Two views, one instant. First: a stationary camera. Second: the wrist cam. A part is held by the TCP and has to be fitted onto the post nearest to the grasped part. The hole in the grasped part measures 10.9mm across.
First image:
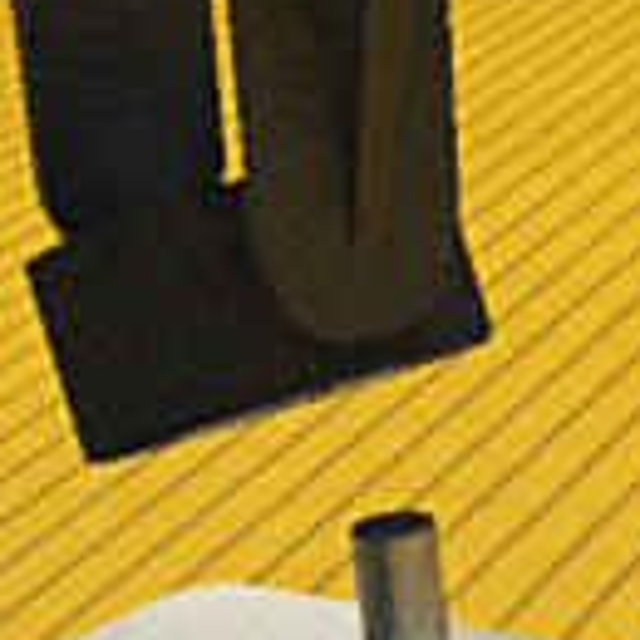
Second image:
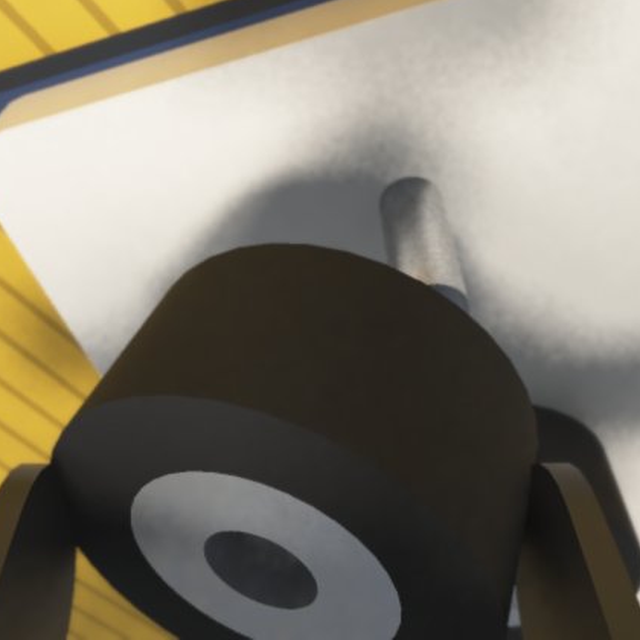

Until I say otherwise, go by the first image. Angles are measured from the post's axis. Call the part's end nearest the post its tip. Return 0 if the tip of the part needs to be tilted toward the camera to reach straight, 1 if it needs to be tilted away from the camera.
1

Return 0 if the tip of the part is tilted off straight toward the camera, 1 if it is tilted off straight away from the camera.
0

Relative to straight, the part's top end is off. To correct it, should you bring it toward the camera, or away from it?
toward

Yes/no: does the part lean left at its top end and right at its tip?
yes

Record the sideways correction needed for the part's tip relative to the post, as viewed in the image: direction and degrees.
Left, 9.8°

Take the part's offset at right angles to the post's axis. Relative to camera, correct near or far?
Near

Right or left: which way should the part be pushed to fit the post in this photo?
It should be pushed to the right.

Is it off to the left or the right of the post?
left
